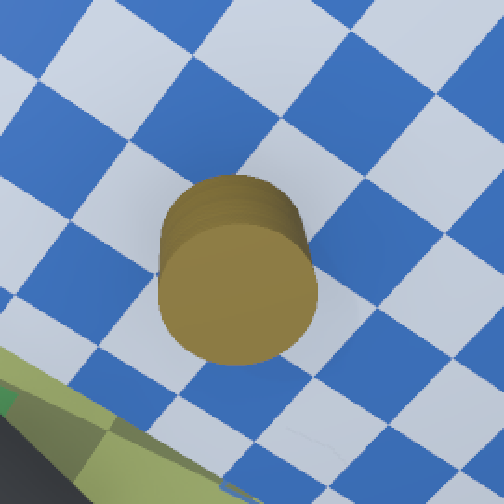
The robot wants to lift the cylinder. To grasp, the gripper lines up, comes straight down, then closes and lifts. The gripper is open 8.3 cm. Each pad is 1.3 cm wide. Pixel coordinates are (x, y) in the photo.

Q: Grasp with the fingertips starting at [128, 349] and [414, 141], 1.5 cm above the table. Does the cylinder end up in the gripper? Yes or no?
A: Yes
